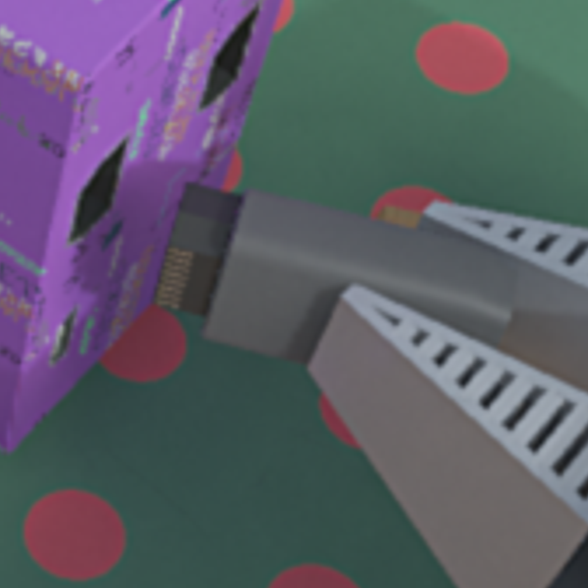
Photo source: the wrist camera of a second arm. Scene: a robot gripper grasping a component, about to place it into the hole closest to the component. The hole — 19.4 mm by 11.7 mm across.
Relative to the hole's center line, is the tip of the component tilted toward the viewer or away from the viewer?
Toward

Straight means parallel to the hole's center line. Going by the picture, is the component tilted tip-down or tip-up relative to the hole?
tip-down

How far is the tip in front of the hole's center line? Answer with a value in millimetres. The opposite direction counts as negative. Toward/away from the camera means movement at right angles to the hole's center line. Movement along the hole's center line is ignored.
0

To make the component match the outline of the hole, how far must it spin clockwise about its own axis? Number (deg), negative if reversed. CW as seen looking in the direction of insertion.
-8
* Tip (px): (166, 248)
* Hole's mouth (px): (96, 194)
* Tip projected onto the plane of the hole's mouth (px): (93, 200)
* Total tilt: 22°
